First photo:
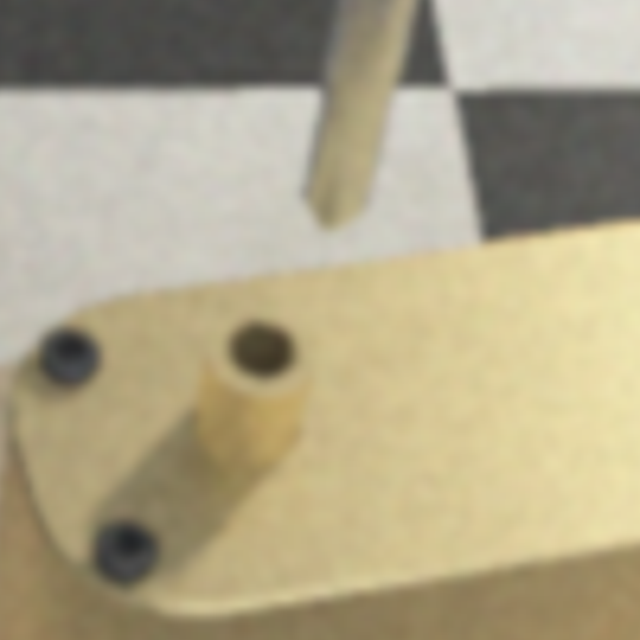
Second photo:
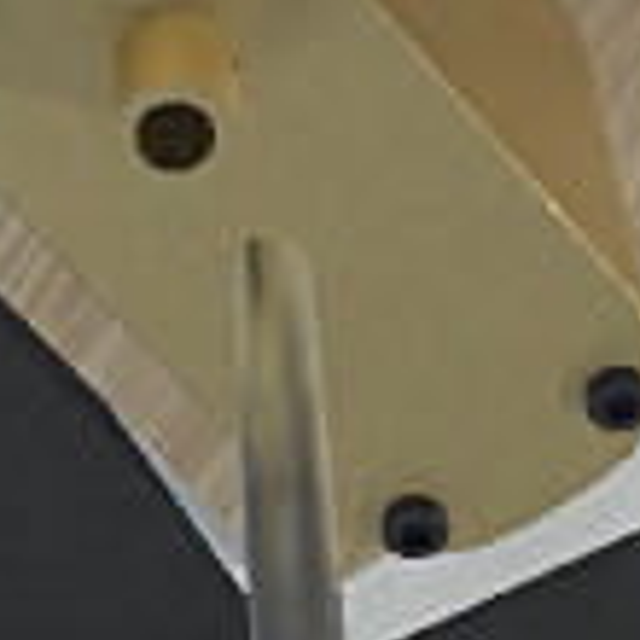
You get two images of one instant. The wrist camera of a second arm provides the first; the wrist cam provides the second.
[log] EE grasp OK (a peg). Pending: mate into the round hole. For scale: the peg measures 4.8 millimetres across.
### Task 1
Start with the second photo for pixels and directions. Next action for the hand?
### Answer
Move the peg 5.3 mm to the left and 1.9 mm toward the viewer. Then slide it straight in.
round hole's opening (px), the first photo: (262, 350)
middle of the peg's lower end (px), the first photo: (330, 220)
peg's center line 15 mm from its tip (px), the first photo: (361, 77)
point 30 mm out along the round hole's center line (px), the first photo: (317, 68)
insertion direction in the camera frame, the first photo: [-0.10, 0.57, 0.82]
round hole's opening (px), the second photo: (174, 137)
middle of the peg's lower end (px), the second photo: (268, 244)
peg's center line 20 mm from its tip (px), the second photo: (283, 451)
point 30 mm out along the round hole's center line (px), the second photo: (183, 433)
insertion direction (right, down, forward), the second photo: [-0.01, -0.44, 0.90]
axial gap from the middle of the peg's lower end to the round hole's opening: 9.5 mm
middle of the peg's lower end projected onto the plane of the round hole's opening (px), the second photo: (261, 158)
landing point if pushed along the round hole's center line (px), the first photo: (312, 304)
